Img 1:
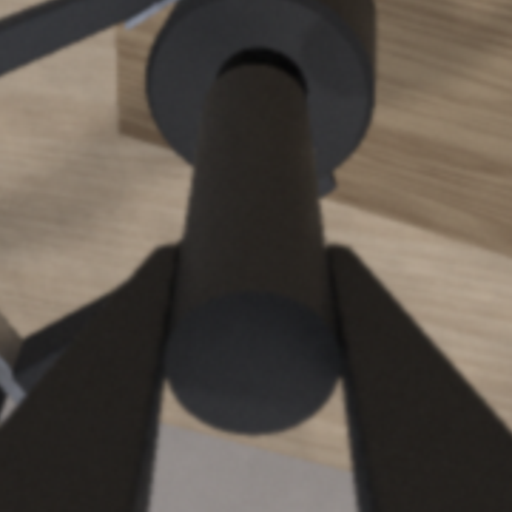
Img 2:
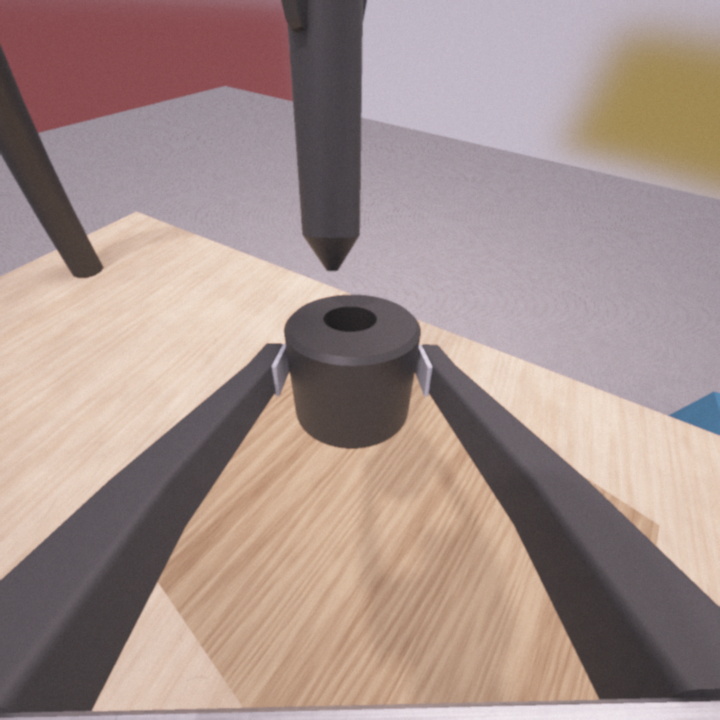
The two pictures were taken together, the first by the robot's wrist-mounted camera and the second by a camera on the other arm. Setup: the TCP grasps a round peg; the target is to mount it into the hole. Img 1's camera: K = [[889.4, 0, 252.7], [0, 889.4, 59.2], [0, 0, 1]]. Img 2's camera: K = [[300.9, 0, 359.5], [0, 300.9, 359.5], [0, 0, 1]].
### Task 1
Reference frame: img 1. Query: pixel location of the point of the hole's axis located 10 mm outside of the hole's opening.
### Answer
(255, 109)
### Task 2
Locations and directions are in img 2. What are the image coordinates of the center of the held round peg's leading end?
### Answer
(332, 270)
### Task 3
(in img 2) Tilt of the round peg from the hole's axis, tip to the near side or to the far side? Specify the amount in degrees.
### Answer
Near side, 9 degrees
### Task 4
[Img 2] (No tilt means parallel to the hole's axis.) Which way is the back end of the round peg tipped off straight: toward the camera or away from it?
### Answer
The back end is tipped away from the camera.
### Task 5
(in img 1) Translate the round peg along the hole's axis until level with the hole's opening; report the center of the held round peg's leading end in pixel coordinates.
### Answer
(265, 55)
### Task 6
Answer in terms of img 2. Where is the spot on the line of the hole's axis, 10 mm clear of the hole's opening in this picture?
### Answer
(350, 296)
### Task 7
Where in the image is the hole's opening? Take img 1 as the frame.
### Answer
(261, 89)
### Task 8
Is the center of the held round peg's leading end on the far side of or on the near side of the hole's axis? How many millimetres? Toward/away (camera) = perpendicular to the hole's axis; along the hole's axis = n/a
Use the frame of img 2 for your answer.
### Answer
Far side, 6.0 mm
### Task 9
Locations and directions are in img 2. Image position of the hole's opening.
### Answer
(350, 318)
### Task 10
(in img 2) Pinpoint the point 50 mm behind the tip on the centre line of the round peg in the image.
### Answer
(327, 112)
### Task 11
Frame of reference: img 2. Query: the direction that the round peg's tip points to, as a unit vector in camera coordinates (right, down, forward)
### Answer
[-0.01, 0.89, 0.46]
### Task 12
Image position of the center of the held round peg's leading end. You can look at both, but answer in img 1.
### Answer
(255, 90)
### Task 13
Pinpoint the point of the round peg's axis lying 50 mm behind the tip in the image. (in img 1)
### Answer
(254, 204)
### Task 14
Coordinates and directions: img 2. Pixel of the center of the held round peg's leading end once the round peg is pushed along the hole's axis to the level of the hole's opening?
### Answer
(333, 311)
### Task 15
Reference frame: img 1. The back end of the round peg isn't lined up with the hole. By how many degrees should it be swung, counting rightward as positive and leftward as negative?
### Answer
-6°
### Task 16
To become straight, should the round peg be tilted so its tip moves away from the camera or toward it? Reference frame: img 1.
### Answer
It should be tilted so its tip moves toward the camera.
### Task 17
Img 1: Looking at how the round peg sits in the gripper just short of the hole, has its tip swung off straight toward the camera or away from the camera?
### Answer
Its tip has swung 6° away from the camera.
